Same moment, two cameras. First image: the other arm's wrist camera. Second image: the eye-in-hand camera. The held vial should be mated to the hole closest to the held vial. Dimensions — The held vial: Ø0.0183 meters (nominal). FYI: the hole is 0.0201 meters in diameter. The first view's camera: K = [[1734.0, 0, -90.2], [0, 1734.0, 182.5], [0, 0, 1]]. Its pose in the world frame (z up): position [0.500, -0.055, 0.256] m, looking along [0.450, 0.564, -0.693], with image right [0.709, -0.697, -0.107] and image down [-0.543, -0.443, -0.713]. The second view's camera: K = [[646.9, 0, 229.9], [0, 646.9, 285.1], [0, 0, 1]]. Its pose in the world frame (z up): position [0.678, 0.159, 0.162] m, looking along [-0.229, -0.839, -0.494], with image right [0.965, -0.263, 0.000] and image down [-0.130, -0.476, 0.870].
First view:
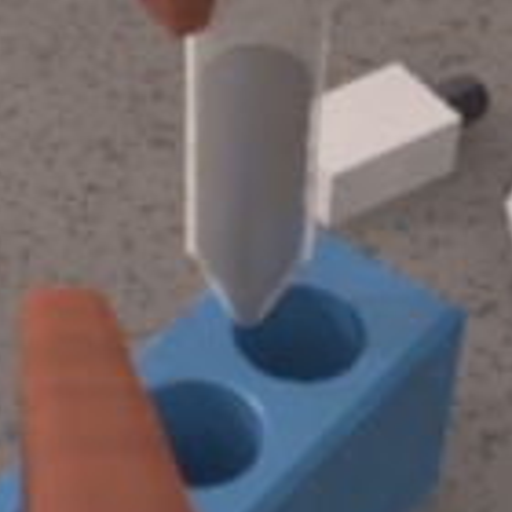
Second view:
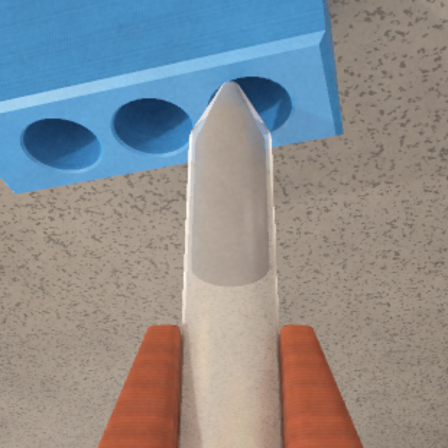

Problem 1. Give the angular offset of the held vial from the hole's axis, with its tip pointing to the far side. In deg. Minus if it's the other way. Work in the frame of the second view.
0
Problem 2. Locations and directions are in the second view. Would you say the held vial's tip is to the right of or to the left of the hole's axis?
Left
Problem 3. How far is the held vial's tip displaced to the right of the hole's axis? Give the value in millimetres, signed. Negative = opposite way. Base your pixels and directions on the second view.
-4.9
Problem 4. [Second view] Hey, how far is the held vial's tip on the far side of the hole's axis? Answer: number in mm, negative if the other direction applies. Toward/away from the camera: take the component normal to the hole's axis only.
-7.2
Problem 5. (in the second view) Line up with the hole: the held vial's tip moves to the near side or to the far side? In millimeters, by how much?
7.2 mm to the far side
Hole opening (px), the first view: (300, 330)
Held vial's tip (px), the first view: (246, 315)
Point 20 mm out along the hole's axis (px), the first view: (307, 241)
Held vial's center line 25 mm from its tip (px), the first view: (250, 203)
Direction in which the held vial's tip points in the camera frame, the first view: [0.11, 0.71, 0.69]
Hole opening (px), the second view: (251, 110)
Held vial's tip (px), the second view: (230, 88)
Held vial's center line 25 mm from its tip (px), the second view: (230, 171)
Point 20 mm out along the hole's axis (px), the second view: (252, 174)
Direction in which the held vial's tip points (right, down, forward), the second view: [0.00, -0.87, 0.49]
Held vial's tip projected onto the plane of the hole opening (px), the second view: (230, 88)
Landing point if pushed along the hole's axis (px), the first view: (246, 316)
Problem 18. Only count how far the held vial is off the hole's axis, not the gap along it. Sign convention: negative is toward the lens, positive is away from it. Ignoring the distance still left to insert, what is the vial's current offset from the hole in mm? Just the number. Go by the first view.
2.1
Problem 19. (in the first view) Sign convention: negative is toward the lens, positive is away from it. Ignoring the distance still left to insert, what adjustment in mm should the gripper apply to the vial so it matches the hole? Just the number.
-2.1
